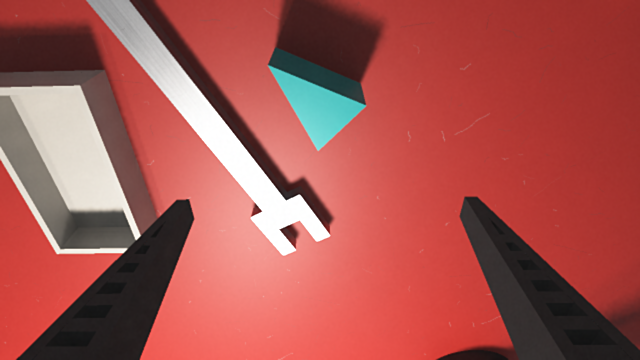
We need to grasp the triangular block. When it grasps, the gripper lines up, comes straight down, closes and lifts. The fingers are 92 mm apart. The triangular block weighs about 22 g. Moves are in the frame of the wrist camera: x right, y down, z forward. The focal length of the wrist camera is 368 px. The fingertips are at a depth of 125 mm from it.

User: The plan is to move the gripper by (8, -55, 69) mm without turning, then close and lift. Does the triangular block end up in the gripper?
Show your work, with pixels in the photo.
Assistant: Open fingertips: (252, 95) and (427, 92)
Their height above the table: 11 mm
Way in: clear.
The fingers overlap it by 20 mm from their tips.
Width at the pads: 36 mm
Once gripped, the pads press on it about 10° from head-on.
Weight: about 22 g
Center of mass: (318, 97), 6 mm horizontally from the middle of where it's gripped
The pads can hold that.
Answer: Yes.
